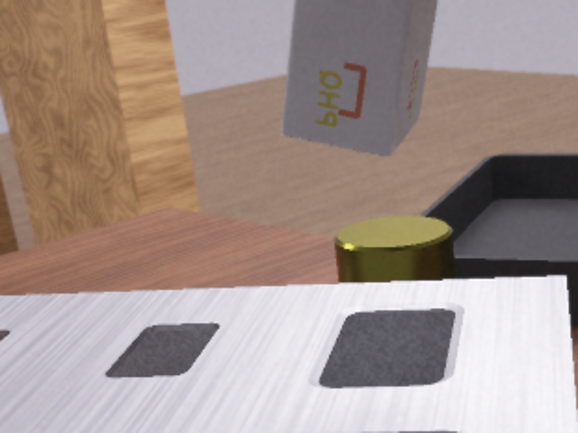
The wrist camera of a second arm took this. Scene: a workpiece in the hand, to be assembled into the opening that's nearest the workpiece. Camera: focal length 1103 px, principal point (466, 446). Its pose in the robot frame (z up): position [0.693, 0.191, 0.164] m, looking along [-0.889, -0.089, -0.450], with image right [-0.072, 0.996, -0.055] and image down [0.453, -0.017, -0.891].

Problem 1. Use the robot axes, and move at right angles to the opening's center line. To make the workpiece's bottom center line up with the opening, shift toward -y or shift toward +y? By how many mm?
+y, 2 mm

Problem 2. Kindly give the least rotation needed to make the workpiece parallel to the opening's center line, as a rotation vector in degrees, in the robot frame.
[14, 0, 0]

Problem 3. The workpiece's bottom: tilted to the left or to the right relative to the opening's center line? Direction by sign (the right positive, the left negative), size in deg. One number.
-13

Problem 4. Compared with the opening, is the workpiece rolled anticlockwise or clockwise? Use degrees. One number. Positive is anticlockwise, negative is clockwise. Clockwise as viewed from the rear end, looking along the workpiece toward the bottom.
-2

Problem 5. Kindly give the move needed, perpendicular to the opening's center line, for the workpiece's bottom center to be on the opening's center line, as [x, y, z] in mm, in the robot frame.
[-3.6, 2.4, 0.0]

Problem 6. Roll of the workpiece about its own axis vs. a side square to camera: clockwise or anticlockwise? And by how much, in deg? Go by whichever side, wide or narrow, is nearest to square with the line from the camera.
clockwise, 9 degrees

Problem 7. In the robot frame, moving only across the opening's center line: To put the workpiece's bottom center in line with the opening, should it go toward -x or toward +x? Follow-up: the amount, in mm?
-x, 4 mm

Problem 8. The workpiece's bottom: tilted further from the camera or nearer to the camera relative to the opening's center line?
further

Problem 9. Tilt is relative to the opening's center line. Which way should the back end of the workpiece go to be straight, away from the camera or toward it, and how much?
Away from the camera, 2 degrees.
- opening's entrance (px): (391, 341)
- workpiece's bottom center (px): (355, 125)
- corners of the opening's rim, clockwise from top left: (348, 308), (456, 304), (442, 381), (314, 385)
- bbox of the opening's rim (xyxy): [314, 304, 456, 385]
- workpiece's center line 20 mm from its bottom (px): (370, 10)
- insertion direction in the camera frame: [0.06, 0.89, 0.45]
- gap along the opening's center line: 44 mm
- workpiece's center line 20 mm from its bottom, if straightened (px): (343, 8)
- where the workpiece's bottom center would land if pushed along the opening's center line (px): (377, 348)
